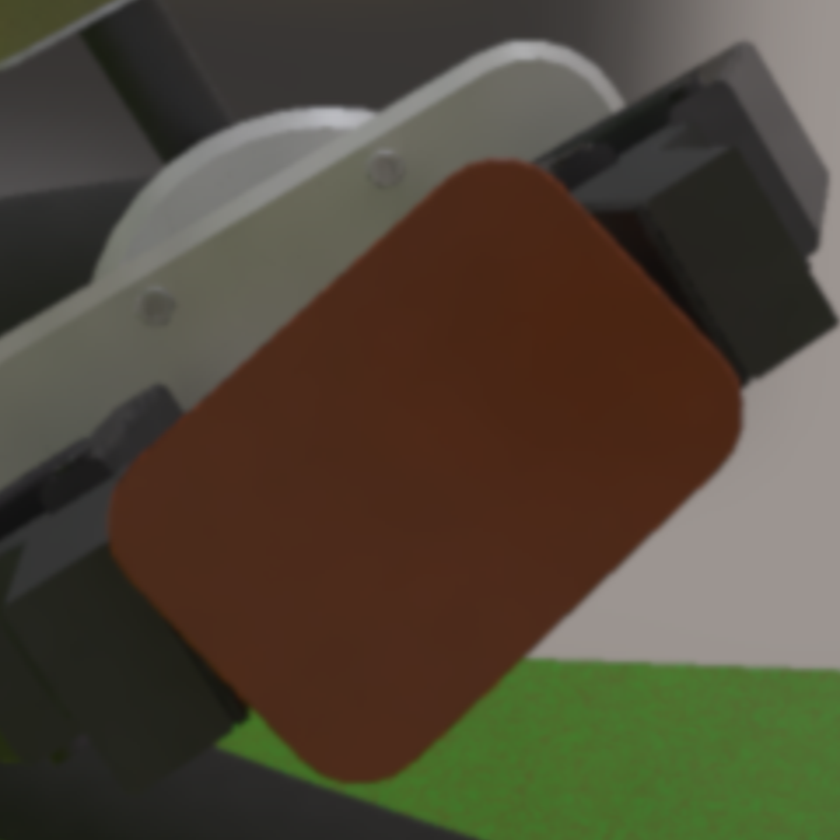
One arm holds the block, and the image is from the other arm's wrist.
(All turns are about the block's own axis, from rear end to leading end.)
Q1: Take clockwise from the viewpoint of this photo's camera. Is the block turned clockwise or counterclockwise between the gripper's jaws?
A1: Counterclockwise
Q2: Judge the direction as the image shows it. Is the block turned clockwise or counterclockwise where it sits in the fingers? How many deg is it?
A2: 10° counterclockwise
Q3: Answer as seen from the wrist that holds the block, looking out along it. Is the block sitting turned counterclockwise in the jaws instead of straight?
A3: No
